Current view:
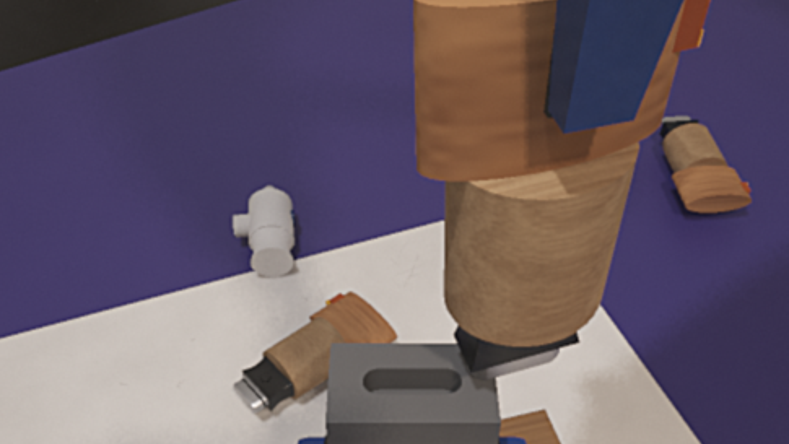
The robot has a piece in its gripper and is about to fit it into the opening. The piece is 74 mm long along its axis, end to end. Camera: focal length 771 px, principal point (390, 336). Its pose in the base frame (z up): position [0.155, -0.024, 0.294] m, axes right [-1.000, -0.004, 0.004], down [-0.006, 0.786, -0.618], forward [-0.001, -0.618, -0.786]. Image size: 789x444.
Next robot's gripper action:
Swing the piece's back end 3° away from the camera, pivoting on its tip. Turn it 17° clockwise, as seen from its back end. Shift the piece 18.3 mm left and 7.0 mm toward the camera. Then slide it straight in.
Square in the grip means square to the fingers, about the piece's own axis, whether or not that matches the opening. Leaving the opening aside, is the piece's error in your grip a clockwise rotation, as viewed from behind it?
No
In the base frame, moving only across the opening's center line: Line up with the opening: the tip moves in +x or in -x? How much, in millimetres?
+x, 19.1 mm
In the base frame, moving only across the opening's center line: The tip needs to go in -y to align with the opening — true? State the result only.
No
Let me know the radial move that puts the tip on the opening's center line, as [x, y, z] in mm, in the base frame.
[19.1, 4.5, 0.1]
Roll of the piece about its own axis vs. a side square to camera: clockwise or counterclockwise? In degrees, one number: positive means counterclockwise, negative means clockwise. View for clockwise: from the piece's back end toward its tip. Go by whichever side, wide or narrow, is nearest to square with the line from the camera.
29
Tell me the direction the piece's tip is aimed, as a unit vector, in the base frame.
[-0.05, 0.02, -1.00]
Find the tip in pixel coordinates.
(513, 360)
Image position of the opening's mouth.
(412, 381)
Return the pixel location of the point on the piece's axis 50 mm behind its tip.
(542, 139)
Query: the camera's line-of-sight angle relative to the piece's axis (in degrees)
38°
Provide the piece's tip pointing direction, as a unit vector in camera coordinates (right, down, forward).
[0.04, 0.64, 0.77]
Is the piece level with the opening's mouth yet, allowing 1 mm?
Yes
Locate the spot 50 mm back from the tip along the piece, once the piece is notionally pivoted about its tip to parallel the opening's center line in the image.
(552, 129)
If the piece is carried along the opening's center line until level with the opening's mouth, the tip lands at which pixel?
(512, 362)
